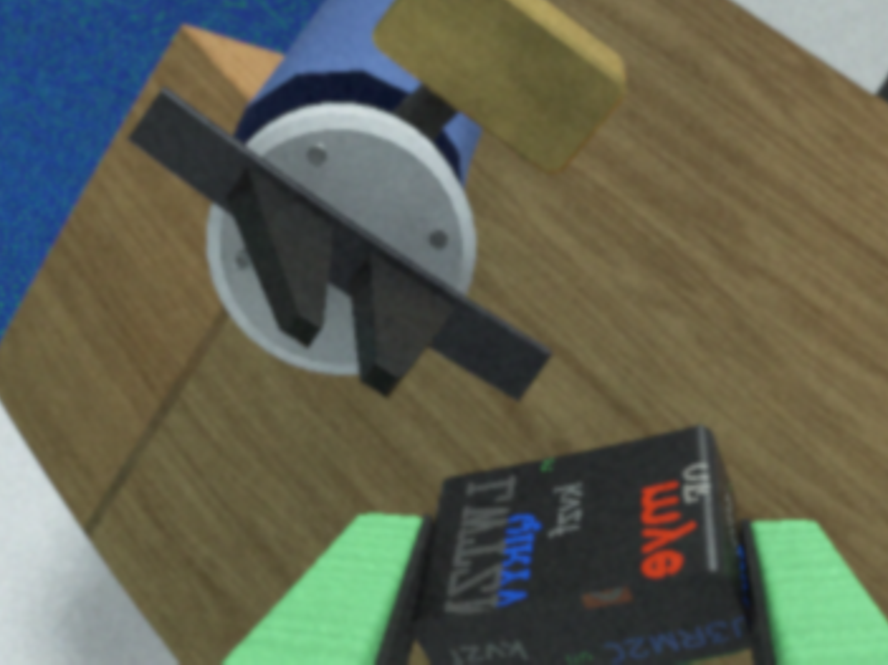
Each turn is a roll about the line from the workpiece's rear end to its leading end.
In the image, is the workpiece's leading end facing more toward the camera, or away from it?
away
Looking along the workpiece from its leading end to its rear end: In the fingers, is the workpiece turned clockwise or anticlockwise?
clockwise
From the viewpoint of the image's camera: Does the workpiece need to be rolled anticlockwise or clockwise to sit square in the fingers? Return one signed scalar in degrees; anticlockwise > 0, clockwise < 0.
-17
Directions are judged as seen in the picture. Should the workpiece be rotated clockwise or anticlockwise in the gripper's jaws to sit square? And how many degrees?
clockwise, 17°
